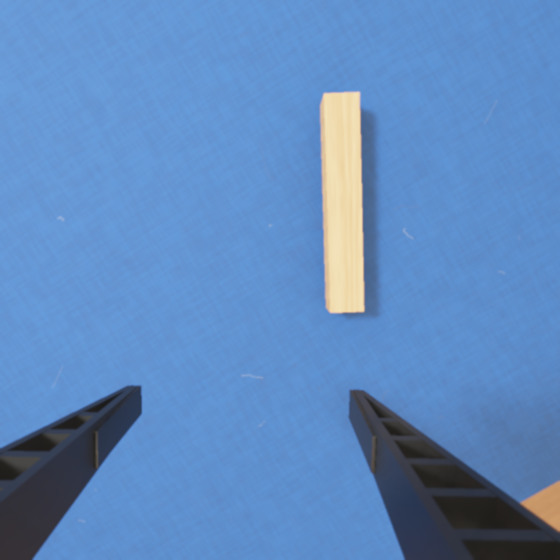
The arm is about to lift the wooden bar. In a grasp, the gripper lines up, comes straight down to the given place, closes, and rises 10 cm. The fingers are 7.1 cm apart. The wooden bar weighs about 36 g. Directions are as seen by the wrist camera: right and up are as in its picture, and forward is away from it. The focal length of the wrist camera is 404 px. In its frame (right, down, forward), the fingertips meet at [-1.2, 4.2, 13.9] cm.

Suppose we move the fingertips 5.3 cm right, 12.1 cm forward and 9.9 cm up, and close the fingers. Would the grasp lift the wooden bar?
Yes.
